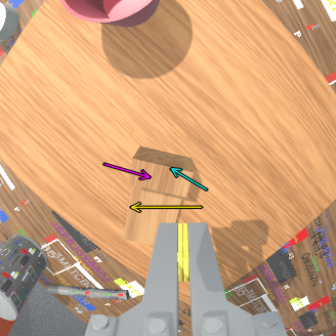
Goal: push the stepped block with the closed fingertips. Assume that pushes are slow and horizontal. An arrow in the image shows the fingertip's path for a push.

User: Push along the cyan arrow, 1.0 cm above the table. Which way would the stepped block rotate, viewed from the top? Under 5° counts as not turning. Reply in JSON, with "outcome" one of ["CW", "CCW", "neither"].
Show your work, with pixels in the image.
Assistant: The push goes from (206, 189) to (171, 168).
In the image, it goes mostly left.
The center of mass is at (157, 190).
The push's line passes above the center of mass.
Pushing left, above the center of mass, turns it counterclockwise.
Answer: {"outcome": "CCW"}
